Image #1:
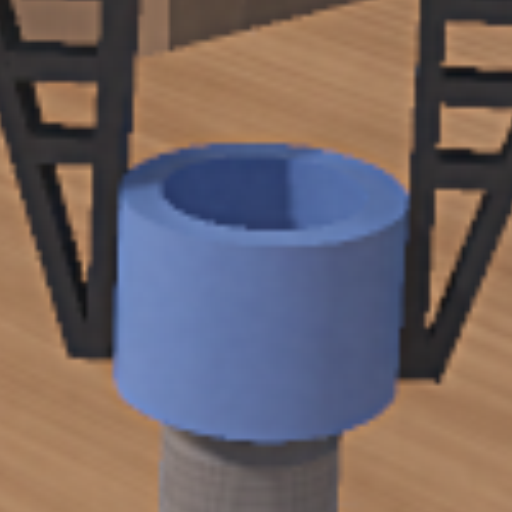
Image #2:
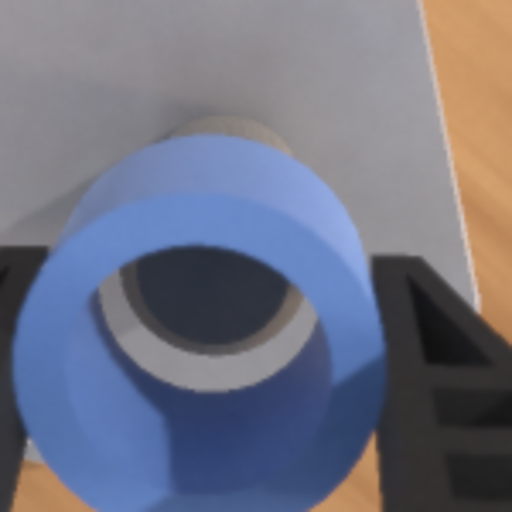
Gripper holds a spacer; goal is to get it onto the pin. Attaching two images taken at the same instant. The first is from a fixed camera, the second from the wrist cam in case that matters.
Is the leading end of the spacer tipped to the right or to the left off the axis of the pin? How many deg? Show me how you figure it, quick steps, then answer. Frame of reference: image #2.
Leading end at (210, 286)
20 mm back along its center line: (199, 365)
If it were straight, that would be at (198, 366)
The difference has a component of 0.2 px to the right
At about 12.16 px/mm, that's 0.2 / 12.16 = 0.0 mm
Its back end leans asin(0.0 / 20) = 0° that way
Final answer: 0°
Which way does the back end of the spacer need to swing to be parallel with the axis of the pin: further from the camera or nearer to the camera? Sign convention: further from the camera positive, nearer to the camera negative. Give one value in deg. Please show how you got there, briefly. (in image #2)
Leading end at (210, 286)
20 mm back along its center line: (199, 365)
If it were straight, that would be at (198, 366)
The difference has a component of 1.3 px nearer to the camera
At about 11.37 px/mm, that's 1.3 / 11.37 = 0.1 mm
Its back end leans asin(0.1 / 20) = 0° that way
Final answer: 0
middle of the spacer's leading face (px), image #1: (255, 381)
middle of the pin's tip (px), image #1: (252, 413)
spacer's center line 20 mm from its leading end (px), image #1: (263, 206)
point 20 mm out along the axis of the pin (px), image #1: (261, 238)
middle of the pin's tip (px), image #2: (213, 272)
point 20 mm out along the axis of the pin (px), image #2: (202, 348)
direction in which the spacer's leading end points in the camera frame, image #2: [0.05, -0.21, 0.98]
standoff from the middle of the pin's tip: 3.5 mm
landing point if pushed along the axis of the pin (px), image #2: (212, 274)
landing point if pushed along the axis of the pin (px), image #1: (253, 412)
